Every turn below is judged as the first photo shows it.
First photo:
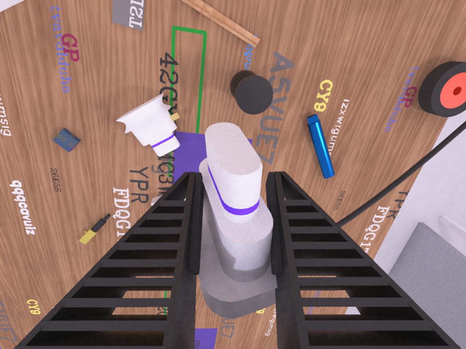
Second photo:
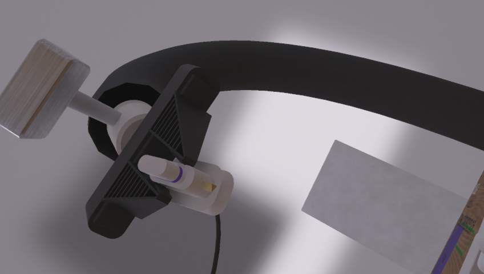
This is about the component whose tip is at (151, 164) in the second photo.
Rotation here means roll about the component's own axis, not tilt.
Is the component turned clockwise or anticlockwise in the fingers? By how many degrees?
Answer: Anticlockwise, 19°

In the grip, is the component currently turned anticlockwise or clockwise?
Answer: Anticlockwise
